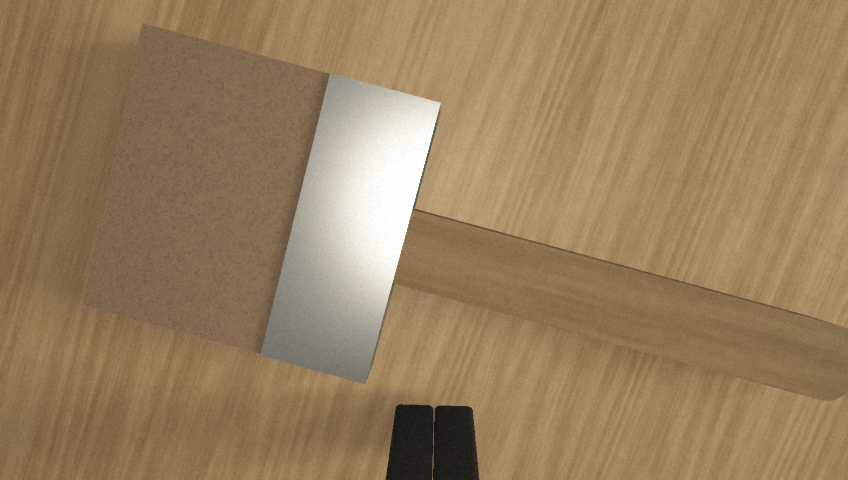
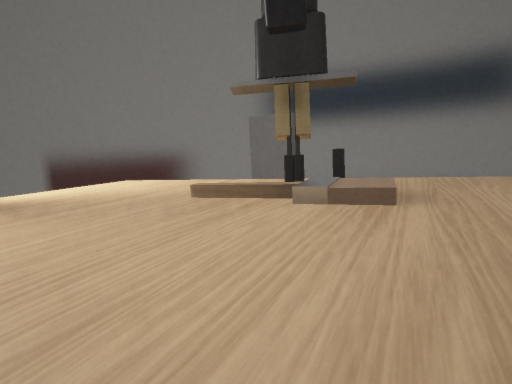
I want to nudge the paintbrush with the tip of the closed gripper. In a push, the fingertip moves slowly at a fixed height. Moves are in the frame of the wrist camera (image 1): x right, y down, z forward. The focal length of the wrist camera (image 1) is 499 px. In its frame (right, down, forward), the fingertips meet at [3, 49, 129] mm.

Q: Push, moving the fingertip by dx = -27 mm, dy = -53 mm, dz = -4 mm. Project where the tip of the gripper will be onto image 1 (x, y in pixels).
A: [327, 224]

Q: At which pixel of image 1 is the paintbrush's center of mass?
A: [383, 238]

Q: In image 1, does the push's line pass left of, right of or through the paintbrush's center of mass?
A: Left of it

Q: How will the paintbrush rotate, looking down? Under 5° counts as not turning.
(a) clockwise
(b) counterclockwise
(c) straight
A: a

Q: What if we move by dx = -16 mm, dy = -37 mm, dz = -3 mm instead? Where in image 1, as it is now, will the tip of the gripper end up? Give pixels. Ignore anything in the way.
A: [368, 285]
